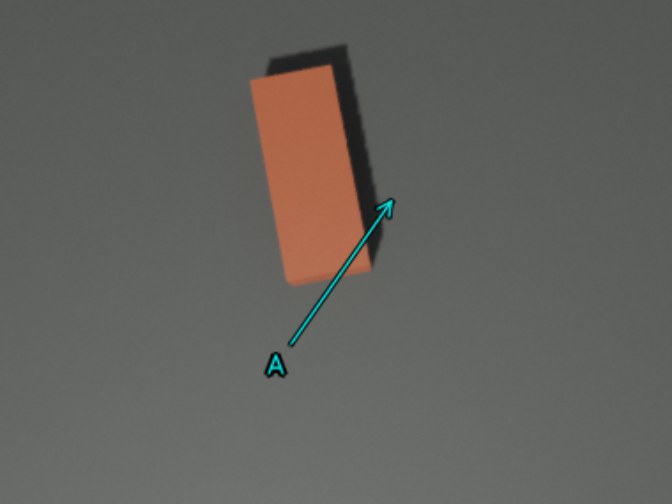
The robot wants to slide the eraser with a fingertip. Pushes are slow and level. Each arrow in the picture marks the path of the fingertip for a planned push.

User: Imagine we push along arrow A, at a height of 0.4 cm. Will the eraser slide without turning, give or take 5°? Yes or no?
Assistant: No
